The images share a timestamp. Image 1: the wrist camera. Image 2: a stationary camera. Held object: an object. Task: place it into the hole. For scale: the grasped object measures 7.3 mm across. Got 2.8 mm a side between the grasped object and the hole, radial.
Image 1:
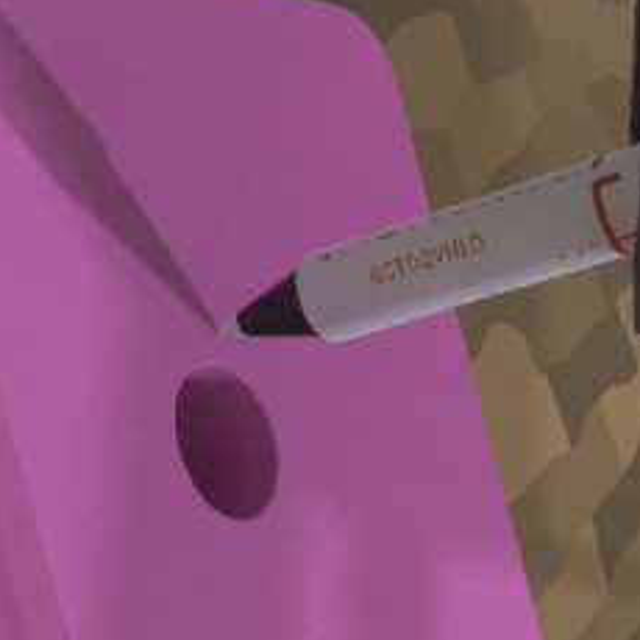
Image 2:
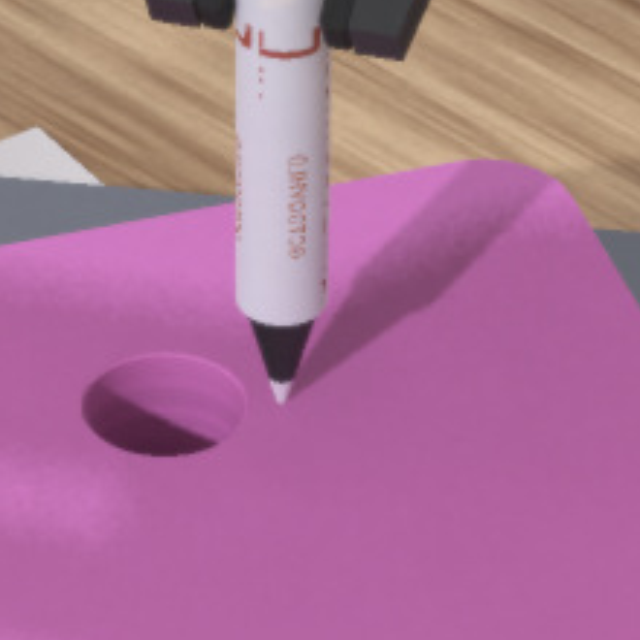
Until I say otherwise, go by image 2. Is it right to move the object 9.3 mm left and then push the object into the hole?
Yes. It's already straight, so go ahead.

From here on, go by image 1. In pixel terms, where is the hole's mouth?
(229, 441)

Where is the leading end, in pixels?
(219, 331)

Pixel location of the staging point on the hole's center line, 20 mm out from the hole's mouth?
(441, 381)

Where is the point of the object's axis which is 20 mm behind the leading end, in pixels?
(428, 265)

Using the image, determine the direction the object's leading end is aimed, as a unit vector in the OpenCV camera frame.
[-0.89, 0.20, 0.41]

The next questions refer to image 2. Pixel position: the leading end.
(281, 400)

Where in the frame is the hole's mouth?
(164, 404)

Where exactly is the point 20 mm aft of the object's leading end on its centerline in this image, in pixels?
(282, 198)

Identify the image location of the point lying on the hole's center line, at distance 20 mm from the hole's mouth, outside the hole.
(162, 201)

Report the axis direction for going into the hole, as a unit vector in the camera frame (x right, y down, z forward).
[-0.05, 0.75, 0.66]

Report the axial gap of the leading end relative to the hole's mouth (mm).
0.2 mm

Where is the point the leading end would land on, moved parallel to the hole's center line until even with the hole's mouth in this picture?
(281, 401)

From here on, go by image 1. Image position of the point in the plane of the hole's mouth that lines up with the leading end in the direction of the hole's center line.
(218, 331)

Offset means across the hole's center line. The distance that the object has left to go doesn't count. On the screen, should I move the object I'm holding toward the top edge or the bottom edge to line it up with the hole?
bottom

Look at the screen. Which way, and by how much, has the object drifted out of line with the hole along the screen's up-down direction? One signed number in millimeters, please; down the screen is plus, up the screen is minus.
-8.7 mm
